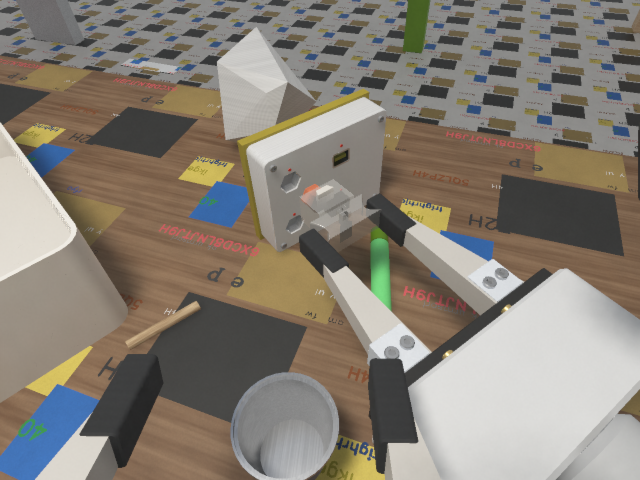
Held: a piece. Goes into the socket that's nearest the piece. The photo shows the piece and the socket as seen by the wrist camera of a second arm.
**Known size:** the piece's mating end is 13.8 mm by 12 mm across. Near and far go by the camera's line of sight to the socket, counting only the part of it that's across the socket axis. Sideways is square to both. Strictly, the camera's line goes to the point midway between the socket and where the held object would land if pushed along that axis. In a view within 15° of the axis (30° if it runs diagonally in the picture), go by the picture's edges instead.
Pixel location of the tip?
(310, 194)
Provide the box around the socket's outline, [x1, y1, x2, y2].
[281, 172, 300, 191]
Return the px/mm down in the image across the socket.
1.7
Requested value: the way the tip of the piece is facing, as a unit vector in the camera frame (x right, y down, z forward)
[-0.60, -0.56, 0.57]
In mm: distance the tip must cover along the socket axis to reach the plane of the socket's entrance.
21 mm
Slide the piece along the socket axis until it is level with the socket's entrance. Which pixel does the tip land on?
(289, 175)
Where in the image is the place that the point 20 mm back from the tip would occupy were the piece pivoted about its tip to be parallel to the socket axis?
(332, 213)
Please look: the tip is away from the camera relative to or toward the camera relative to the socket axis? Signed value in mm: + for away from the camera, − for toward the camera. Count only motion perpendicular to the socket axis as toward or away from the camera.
-5
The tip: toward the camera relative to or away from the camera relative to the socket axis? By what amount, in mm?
5 mm toward
